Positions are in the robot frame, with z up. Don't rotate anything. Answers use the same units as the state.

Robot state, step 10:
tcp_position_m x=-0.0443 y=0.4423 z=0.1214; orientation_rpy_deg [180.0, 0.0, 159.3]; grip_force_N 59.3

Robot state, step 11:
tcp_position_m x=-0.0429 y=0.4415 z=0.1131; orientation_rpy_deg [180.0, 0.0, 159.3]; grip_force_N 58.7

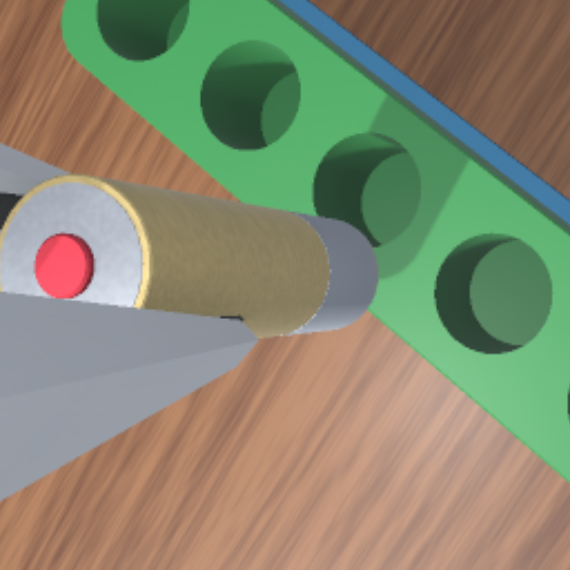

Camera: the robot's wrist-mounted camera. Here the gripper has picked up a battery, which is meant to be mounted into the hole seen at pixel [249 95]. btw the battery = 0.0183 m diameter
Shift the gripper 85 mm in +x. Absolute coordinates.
x=0.0421 y=0.4415 z=0.1131
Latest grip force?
58.7 N
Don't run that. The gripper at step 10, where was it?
x=-0.0443 y=0.4423 z=0.1214
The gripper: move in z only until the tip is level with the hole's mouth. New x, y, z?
x=-0.0429 y=0.4415 z=0.1034
